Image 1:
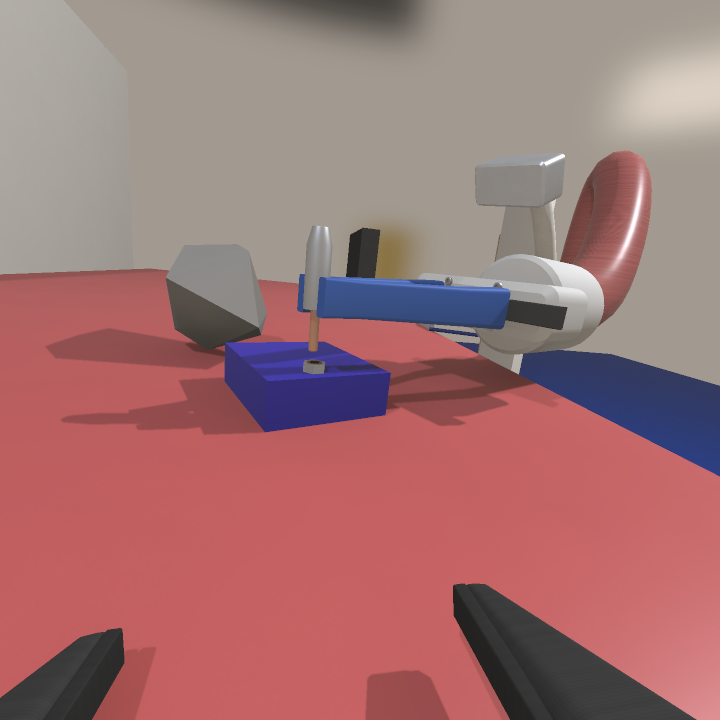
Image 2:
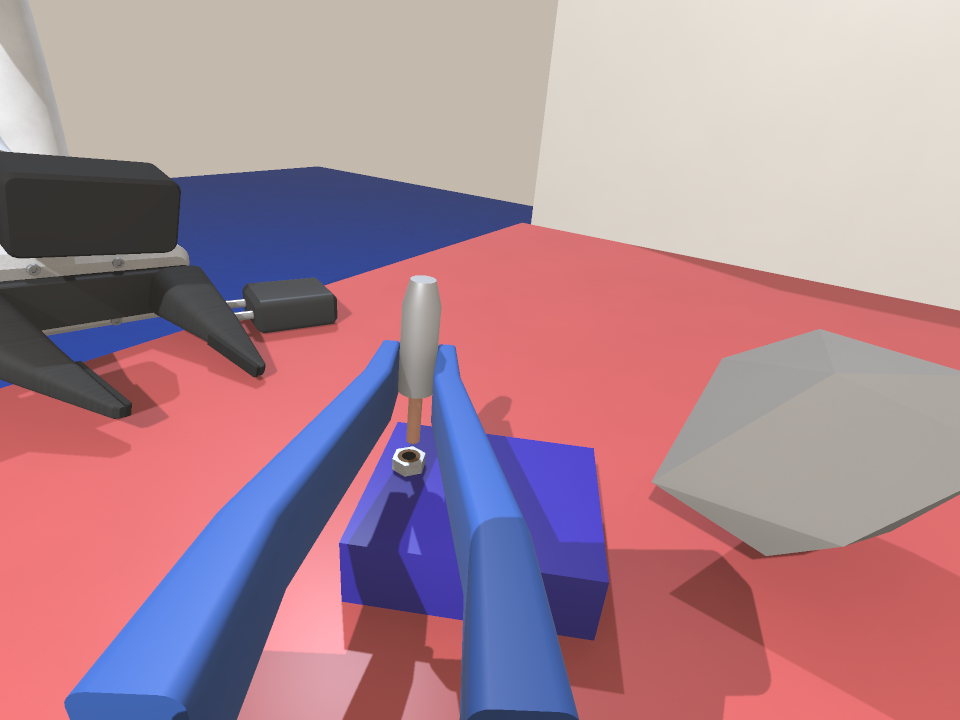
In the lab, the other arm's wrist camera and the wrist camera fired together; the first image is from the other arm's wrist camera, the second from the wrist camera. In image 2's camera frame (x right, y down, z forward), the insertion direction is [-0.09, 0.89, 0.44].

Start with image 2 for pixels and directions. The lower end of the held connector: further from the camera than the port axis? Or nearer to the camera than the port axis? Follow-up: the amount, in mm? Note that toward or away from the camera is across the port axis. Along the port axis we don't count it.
Further, 0.7 mm

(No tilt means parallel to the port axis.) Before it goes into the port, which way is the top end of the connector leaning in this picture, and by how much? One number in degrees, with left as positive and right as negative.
-1.6°

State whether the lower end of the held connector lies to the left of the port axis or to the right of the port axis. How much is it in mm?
Right, 1.0 mm

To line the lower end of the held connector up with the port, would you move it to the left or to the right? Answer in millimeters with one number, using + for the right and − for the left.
-1.0
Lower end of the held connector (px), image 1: (312, 351)
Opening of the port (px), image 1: (314, 362)
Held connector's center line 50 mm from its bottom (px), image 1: (320, 229)
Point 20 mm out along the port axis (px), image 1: (318, 316)
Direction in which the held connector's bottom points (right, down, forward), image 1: [-0.09, 0.97, 0.21]
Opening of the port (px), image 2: (409, 455)
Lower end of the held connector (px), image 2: (412, 441)
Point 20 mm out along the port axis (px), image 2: (410, 398)
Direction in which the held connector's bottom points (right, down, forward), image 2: [-0.11, 0.89, 0.44]
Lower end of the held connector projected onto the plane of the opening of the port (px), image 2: (412, 454)
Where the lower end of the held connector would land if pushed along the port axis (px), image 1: (311, 361)
